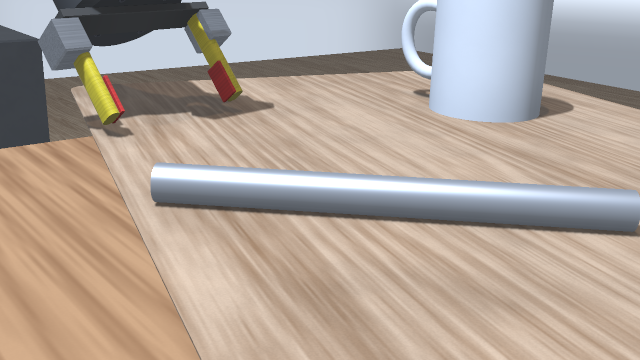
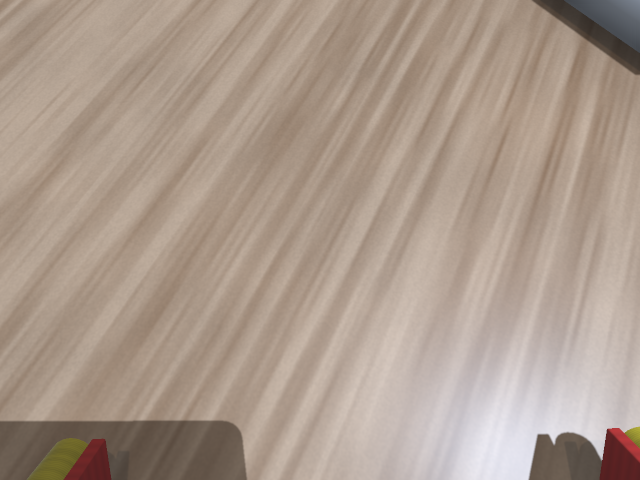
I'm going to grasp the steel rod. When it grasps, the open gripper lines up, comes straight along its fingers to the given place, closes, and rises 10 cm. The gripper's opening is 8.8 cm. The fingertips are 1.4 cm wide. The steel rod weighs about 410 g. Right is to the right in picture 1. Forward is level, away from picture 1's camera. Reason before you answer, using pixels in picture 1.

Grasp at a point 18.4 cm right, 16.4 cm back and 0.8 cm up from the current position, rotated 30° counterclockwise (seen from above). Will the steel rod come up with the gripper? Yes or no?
Open fingertips: (549, 220) and (528, 155)
Their height above the table: 1.9 cm
Way in: clear.
The fingers overlap it by 0.5 cm from their tips.
They meet a corner or a slope.
That's too steep for friction to hold.
Answer: No
